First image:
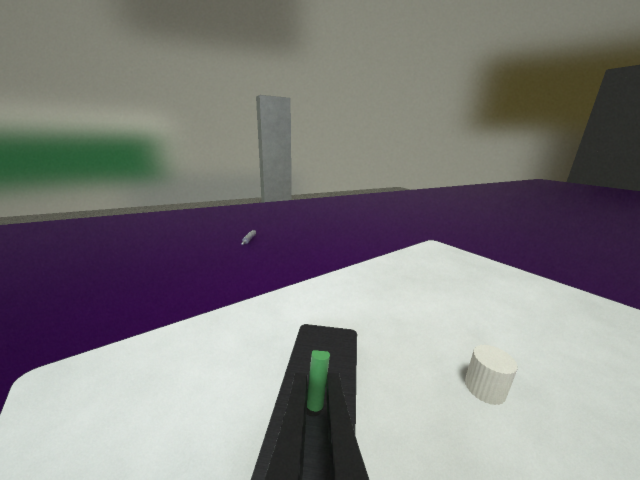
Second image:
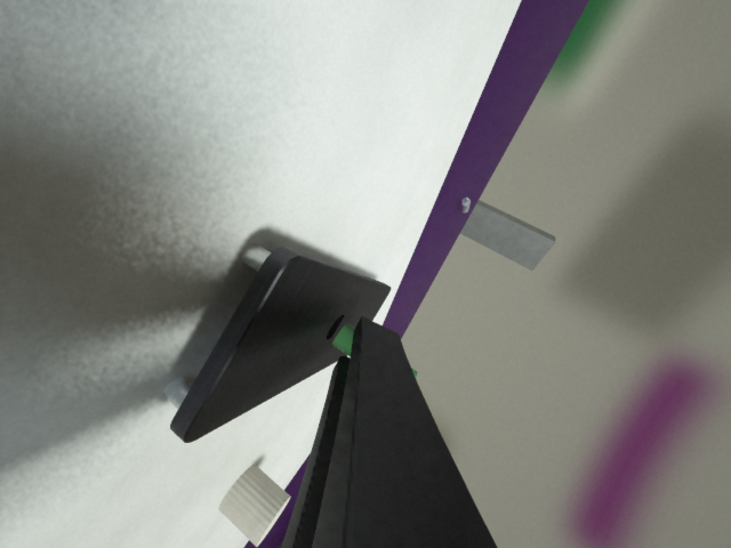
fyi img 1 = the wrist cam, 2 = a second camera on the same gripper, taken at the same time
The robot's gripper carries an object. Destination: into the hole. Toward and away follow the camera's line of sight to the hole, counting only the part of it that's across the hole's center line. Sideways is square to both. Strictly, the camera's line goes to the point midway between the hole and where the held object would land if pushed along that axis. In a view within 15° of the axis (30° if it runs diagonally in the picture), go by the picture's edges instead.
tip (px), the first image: (314, 404)
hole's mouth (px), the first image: (313, 406)
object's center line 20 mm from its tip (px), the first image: (318, 373)
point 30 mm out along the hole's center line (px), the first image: (314, 366)
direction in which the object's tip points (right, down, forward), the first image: [-0.11, 0.97, 0.21]
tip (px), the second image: (339, 333)
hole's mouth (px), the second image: (335, 327)
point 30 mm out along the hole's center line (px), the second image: (403, 373)
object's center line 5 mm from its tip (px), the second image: (350, 340)
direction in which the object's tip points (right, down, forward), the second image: [-0.82, -0.56, 0.09]
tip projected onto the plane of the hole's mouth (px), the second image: (334, 329)
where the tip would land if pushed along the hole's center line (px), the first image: (314, 407)

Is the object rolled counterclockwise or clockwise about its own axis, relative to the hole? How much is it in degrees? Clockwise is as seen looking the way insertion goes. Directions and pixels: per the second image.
counterclockwise, 8.6 degrees

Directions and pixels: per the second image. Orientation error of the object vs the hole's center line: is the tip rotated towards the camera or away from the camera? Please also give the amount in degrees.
towards, 10.0 degrees

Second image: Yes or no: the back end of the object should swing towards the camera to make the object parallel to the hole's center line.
yes

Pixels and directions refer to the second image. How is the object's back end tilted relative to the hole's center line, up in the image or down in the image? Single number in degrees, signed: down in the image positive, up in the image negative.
0.8

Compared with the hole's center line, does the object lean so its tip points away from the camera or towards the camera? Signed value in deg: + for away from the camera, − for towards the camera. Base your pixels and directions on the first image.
-8.9

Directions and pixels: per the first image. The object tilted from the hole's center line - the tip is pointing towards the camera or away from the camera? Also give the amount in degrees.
towards, 8.9 degrees
